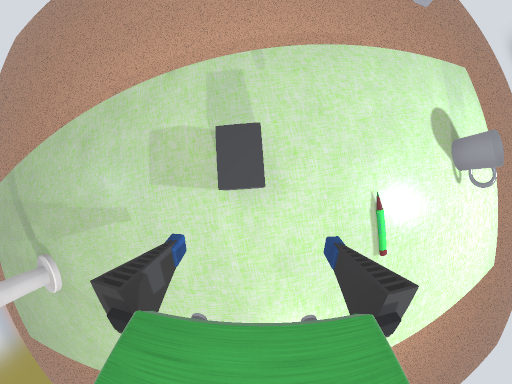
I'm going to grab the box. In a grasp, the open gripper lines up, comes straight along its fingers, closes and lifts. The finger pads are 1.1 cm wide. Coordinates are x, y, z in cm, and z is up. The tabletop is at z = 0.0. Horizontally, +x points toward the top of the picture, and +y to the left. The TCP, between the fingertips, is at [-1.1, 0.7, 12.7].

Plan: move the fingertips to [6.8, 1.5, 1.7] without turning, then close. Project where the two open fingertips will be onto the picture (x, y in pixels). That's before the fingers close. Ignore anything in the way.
[209, 155] and [287, 156]

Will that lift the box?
Yes.

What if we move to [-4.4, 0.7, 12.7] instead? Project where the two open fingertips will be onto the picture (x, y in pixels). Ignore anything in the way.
[189, 285] and [320, 287]

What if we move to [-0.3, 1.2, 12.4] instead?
[179, 230] and [316, 232]
